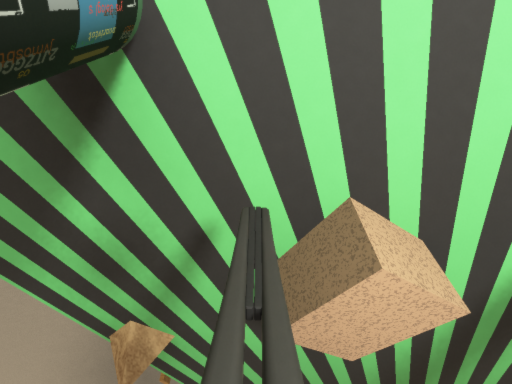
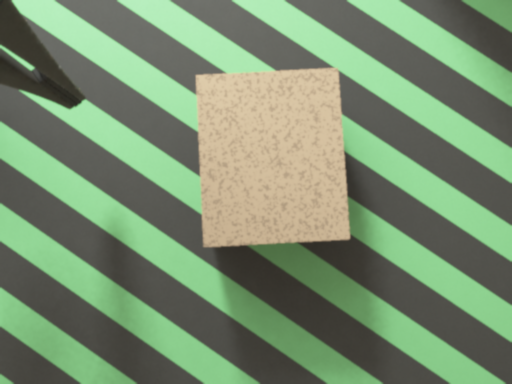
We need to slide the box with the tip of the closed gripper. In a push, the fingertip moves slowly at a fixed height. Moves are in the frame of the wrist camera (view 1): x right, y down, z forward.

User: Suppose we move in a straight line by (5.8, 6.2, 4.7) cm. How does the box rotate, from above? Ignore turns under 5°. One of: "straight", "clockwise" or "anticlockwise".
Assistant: straight

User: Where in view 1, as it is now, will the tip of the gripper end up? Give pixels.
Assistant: (351, 307)

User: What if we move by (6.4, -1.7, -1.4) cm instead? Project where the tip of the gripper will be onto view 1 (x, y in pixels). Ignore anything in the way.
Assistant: (431, 169)

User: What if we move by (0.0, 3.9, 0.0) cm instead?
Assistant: (255, 307)

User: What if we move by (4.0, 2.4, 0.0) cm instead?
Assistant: (351, 270)

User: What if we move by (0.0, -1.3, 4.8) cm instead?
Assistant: (255, 185)

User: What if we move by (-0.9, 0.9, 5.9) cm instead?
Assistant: (241, 218)

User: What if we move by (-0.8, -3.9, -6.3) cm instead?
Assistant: (207, 4)

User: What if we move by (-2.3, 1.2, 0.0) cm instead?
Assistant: (200, 242)
